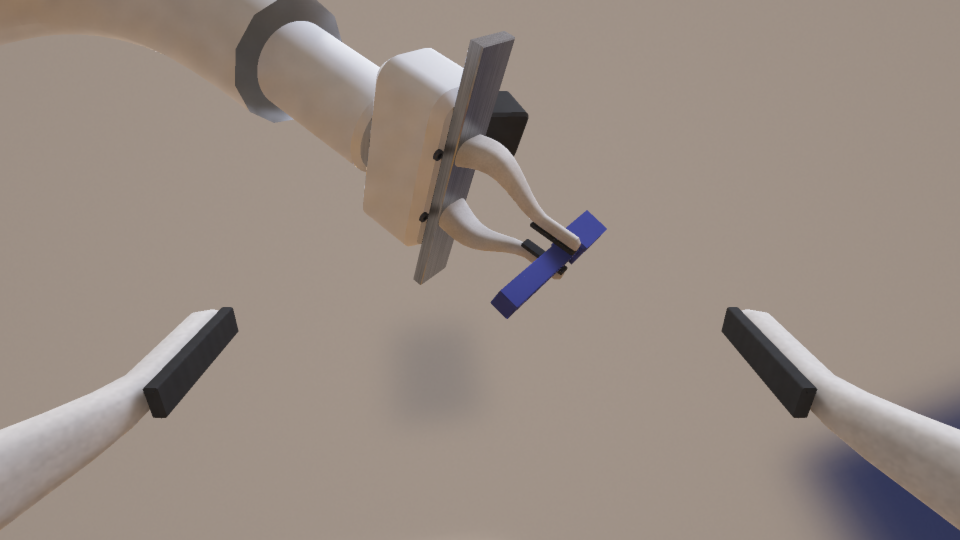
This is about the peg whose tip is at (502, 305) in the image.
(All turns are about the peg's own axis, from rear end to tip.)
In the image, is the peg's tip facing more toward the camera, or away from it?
toward
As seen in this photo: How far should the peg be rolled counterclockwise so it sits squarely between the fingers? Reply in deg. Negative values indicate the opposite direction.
11
